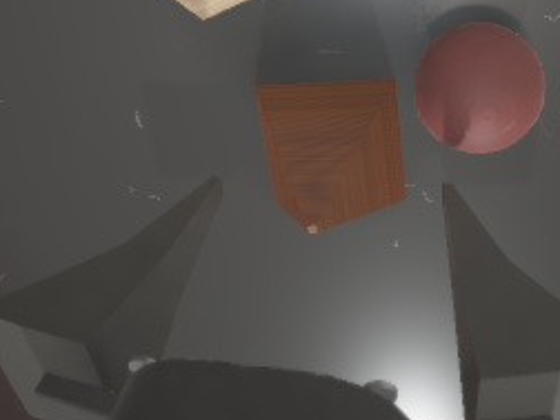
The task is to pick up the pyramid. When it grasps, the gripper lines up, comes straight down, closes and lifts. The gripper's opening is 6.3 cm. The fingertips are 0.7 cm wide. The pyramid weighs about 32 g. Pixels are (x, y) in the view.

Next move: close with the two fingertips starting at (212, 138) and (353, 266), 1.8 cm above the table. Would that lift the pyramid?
No
